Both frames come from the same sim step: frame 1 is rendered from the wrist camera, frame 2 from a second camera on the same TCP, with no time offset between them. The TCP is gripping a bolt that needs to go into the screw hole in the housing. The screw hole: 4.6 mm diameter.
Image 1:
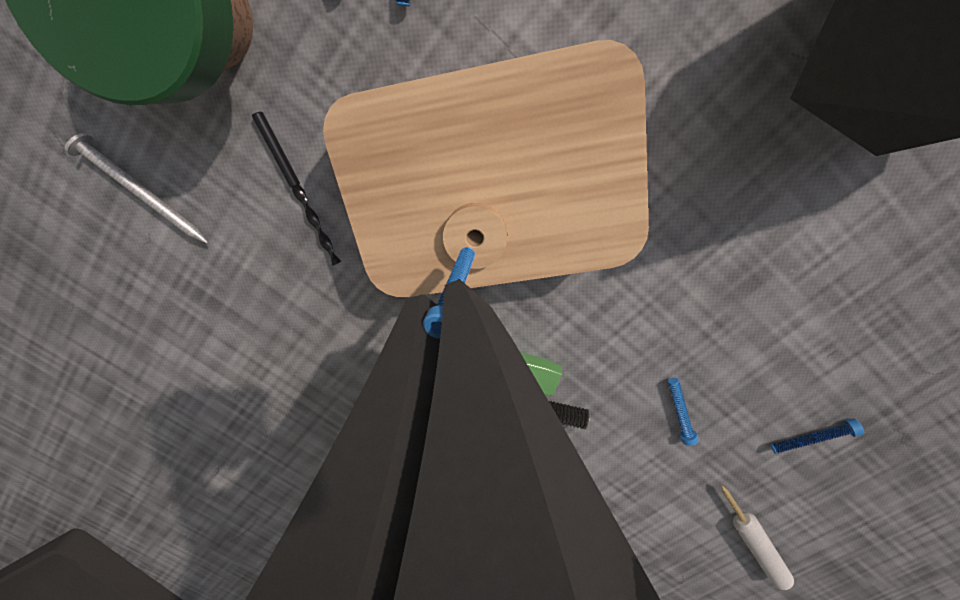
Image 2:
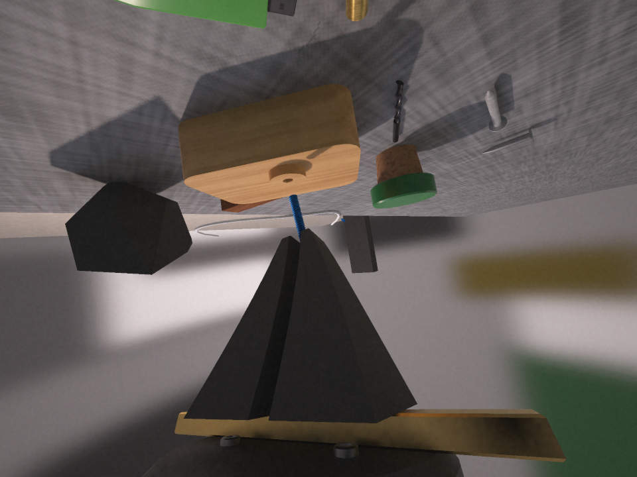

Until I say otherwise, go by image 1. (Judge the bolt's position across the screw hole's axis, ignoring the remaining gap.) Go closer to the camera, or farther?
Closer.
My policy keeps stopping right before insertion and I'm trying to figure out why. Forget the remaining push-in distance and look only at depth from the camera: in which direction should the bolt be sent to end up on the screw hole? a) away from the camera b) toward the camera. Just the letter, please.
b
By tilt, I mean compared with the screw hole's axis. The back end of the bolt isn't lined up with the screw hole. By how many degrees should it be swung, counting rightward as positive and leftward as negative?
+3.1°
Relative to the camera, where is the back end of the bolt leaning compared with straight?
Away from the camera
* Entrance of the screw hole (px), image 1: [474, 238]
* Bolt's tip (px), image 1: [467, 253]
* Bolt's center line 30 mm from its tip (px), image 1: [438, 327]
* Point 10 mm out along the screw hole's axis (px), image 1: [471, 251]
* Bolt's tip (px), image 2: [292, 196]
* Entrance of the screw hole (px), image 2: [288, 180]
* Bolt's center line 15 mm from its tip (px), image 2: [300, 227]
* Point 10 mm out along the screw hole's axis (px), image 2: [291, 201]
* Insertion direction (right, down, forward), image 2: [-0.15, -0.99, 0.06]
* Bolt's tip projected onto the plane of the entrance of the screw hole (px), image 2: [290, 179]
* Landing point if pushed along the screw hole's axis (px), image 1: [470, 243]
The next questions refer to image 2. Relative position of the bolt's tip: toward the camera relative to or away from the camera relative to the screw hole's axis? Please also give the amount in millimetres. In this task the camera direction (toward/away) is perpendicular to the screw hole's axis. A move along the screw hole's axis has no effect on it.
Toward, 1 mm
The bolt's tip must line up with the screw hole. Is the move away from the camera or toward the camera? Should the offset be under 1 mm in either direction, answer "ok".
Away
